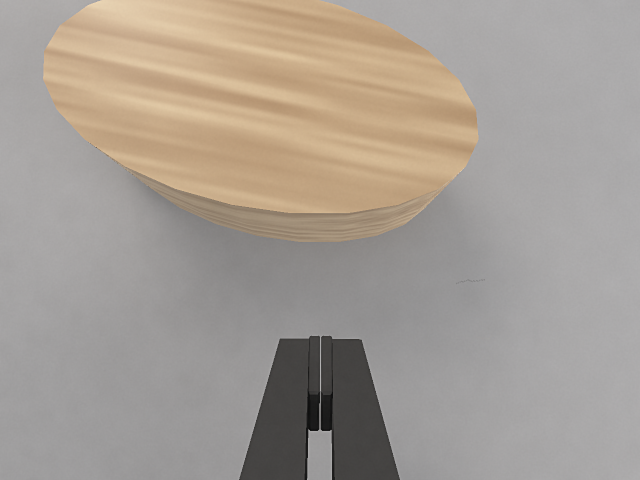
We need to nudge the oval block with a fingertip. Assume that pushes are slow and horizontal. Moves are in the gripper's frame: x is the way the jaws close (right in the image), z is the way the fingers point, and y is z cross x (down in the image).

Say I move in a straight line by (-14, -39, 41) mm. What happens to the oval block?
It slides along with almost no turn.

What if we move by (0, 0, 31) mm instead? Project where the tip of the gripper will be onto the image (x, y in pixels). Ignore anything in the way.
(321, 262)

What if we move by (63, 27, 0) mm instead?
(567, 426)
